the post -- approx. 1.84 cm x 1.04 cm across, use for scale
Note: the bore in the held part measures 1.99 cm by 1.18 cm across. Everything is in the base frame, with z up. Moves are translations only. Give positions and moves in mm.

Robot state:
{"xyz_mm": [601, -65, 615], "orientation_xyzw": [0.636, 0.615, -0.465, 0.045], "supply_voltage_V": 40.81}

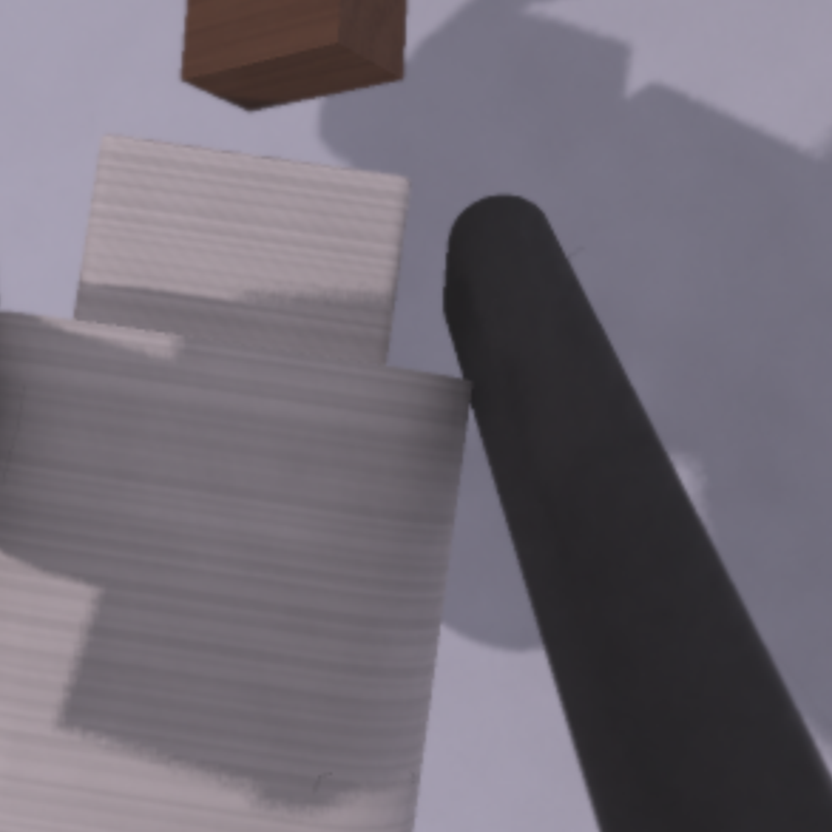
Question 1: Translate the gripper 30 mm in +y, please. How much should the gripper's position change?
[0, 30, 0]

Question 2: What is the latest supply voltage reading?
40.81 V
